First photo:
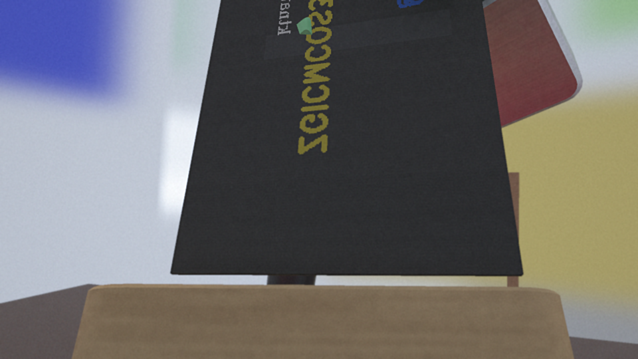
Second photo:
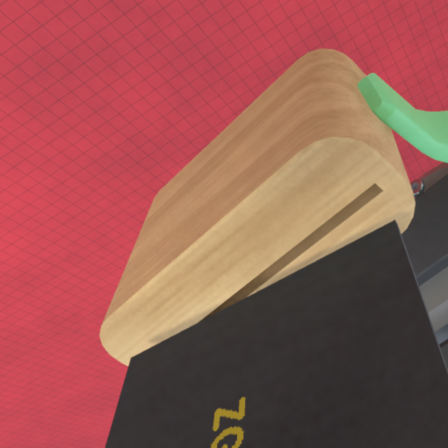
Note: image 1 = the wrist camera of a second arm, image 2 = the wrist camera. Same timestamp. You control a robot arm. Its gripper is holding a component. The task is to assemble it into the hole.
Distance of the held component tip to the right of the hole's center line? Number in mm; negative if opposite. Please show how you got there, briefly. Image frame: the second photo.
Leading end at (256, 293), hole at (259, 280)
Gap along the axis ≈ 3.0 mm
Pushed straight in, it lands at (257, 281)
Its miss has a component of 1.3 px to the left
Scale that way ≈ 5.75 px/mm
Offset = 1.3 / 5.75 = 0.2 mm
So: -0.2

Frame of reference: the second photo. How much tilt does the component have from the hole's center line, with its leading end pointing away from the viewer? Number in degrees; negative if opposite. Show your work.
If it were straight, the component would be seen about 43° from end-on
It's seen about 42° from end-on
Its back end leans 43 - 42 = 1° toward the viewer, so its leading end points away from the viewer
So: 1

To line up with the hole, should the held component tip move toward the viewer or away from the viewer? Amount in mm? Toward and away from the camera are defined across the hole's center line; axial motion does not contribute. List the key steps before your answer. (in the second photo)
The second photo: leading end at (256, 293), hole at (259, 280)
The first photo: leading end at (328, 275), hole at (330, 295)
Let g be the gap along the axis, d the offset away from the second photo's camera, and s the offset to the right in the second photo
s ≈ -0.2 mm
In the second photo it looks 2.2 mm out along the axis: 0.66 g + 0.75 d = 2.2
In the first photo it looks 3.0 mm out along the axis: 0.99 g + 0.08 d + 0.1 s = 3.0
Solving: g = 3.0 mm, d = 0.3 mm
So: 0.3 mm toward

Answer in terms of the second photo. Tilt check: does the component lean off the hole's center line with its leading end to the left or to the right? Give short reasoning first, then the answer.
Leading end at (256, 293)
20 mm back along its center line: (253, 390)
If it were straight, that would be at (247, 391)
The difference has a component of 4.9 px to the right
At about 7.24 px/mm, that's 4.9 / 7.24 = 0.7 mm
Its back end leans asin(0.7 / 20) = 2° that way, so its leading end points to the left
So: left

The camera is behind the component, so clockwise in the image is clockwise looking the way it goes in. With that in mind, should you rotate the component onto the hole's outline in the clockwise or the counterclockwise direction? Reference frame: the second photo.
Rotate it in the counterclockwise direction.

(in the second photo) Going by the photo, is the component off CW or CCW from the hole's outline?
It's off 12° CW.
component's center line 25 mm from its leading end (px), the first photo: (333, 130)
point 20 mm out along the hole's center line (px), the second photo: (251, 373)
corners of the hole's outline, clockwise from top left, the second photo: (156, 354), (373, 184), (381, 192), (165, 359)
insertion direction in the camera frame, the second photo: [-0.07, -0.56, 0.83]
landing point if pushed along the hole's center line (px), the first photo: (328, 295)

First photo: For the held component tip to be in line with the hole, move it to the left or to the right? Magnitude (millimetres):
0.3 mm right
